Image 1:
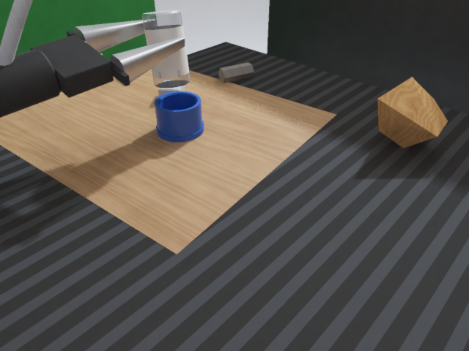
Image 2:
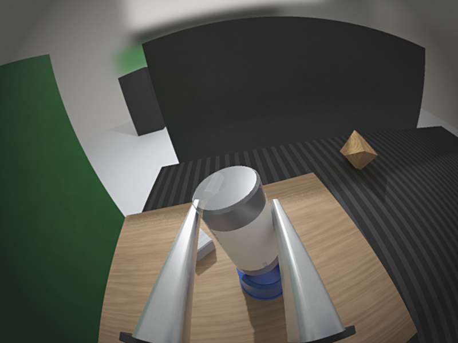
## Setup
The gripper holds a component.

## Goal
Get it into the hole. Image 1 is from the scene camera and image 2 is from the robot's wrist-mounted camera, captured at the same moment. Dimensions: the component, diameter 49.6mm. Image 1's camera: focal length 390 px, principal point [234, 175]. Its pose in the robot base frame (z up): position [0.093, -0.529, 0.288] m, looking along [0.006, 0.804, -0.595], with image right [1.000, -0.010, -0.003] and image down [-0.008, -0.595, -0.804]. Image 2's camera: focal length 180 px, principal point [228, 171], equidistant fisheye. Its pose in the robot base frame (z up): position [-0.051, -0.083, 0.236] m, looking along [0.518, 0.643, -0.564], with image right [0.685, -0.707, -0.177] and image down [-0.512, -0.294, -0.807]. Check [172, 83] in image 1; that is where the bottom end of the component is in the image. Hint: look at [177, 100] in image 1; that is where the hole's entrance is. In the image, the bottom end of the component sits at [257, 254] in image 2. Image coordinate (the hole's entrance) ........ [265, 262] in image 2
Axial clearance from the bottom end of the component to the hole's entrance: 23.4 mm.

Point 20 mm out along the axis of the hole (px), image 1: [176, 87]
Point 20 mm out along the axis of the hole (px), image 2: [264, 254]
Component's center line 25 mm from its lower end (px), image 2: [251, 241]
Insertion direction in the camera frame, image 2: [0.18, 0.81, 0.56]
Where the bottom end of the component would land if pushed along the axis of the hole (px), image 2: [258, 263]
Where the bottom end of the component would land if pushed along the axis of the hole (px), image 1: [174, 99]

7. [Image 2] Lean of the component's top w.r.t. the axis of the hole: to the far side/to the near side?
Far side

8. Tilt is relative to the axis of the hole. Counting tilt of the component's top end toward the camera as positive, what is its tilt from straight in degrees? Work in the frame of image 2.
-3°

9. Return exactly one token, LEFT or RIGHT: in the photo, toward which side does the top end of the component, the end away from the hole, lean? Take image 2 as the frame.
LEFT

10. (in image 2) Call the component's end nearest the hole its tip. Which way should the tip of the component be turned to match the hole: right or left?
Left

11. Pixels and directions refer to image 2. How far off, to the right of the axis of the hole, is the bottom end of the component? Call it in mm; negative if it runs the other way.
-7.1

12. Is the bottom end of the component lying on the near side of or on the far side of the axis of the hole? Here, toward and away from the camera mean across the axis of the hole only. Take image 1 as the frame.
Far side

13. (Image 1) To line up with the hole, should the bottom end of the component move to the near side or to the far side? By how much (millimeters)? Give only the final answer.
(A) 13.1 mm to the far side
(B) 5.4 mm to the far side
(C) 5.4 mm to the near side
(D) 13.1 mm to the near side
C
